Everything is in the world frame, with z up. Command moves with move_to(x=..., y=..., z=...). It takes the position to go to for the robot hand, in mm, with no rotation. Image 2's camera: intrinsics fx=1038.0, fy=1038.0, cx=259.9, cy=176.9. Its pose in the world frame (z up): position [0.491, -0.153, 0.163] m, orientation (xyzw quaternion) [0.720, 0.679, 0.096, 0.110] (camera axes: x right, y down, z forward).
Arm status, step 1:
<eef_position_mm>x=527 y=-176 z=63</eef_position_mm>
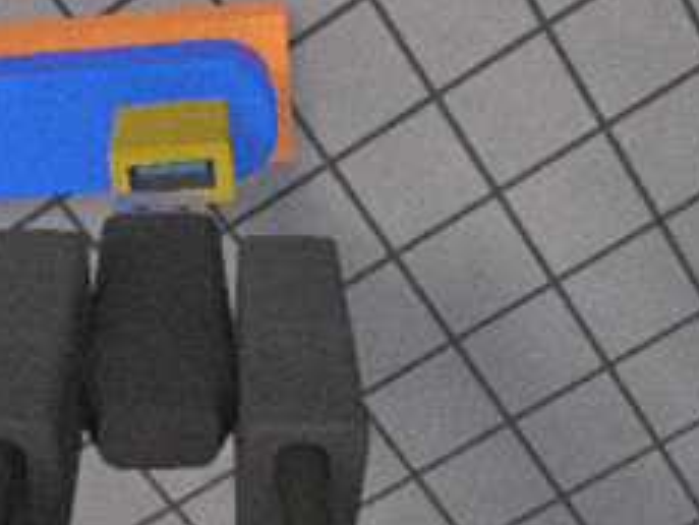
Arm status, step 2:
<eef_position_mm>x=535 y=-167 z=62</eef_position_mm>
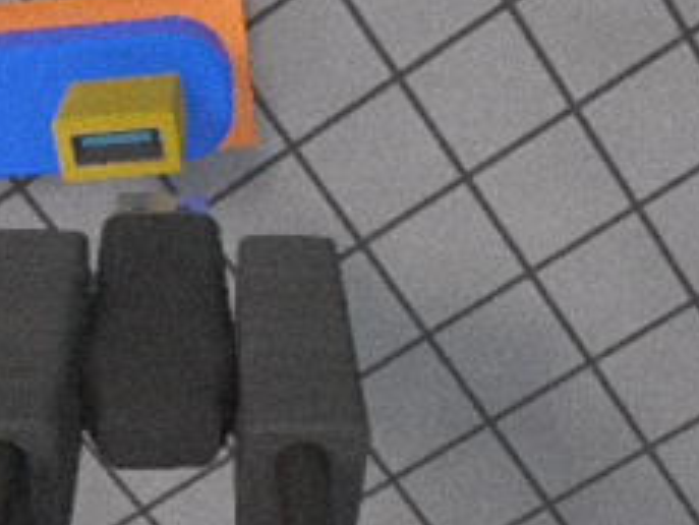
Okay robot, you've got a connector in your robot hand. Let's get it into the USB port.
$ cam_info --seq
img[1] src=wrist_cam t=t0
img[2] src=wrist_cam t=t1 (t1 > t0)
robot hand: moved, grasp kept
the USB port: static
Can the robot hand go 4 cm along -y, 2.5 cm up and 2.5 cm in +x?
move_to(x=560, y=-207, z=87)
